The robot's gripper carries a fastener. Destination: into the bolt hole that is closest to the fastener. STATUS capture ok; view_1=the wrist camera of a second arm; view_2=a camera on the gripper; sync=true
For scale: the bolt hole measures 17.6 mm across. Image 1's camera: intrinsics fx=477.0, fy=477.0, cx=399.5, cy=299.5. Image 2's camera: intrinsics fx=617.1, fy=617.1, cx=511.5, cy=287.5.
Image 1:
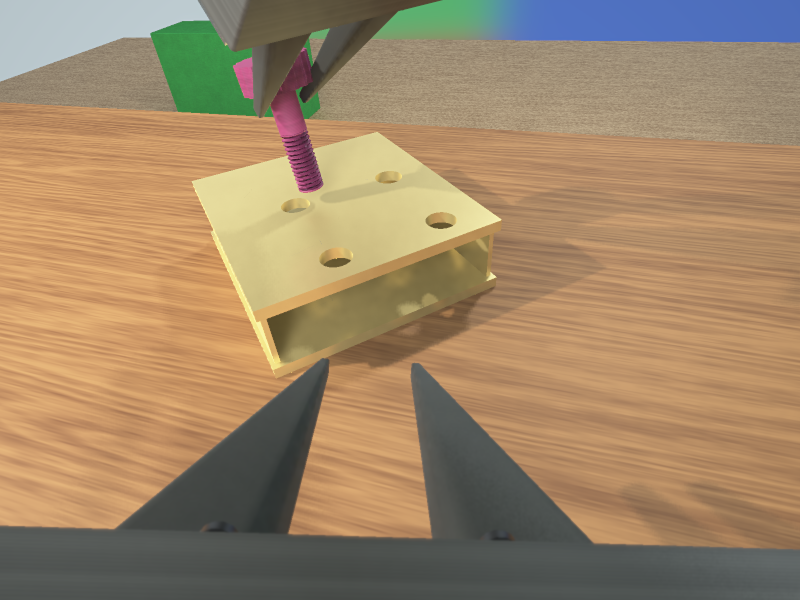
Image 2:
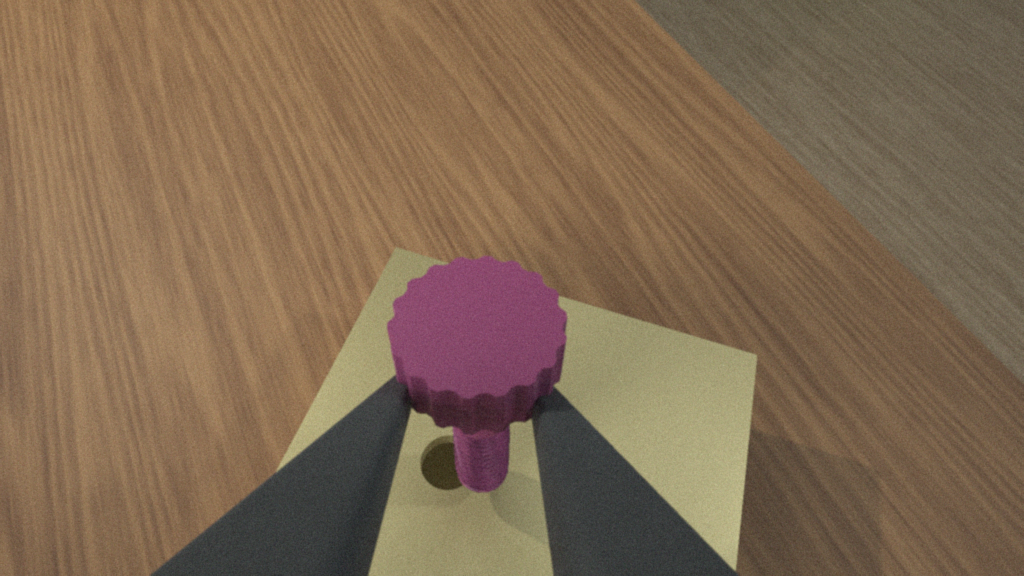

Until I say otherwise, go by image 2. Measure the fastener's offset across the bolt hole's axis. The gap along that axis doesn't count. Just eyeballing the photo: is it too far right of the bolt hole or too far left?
It's too far right.
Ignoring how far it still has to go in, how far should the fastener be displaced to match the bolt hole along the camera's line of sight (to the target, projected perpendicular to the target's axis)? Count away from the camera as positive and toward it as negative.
+5.0 mm
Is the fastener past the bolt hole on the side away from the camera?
No
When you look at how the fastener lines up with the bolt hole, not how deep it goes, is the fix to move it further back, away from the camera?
Yes
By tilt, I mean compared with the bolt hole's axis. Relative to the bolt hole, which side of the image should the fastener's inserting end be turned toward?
Left
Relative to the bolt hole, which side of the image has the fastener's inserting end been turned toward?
Right
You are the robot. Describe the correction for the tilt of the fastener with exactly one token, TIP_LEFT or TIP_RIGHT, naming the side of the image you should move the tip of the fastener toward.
TIP_LEFT
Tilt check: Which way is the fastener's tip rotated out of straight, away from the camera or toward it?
The tip is rotated 8° toward the camera.
